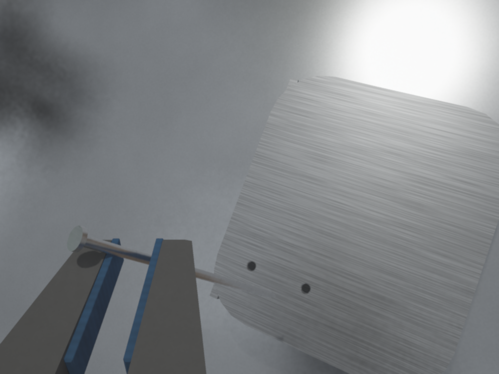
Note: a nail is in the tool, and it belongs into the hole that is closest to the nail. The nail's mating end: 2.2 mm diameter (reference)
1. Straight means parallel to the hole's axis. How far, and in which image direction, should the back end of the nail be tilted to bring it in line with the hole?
21° to the right
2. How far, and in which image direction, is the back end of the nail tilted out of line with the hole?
21° to the left
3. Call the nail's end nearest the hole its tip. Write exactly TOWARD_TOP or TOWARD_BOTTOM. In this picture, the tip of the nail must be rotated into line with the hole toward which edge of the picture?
TOWARD_TOP
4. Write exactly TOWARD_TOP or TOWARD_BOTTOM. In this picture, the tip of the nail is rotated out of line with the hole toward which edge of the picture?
TOWARD_BOTTOM
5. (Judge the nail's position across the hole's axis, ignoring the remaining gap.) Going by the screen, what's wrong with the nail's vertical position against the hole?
It's low
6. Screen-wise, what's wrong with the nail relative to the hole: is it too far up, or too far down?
It's too far down on the screen.
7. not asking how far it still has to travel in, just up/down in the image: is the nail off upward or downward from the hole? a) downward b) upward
a
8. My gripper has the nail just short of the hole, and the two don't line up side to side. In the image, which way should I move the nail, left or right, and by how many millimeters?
Right, 4.7 mm
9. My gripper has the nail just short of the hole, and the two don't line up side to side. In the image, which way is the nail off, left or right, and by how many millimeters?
Left, 4.7 mm
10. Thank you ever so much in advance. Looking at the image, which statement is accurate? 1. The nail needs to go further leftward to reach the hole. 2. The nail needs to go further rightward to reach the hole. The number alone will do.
2
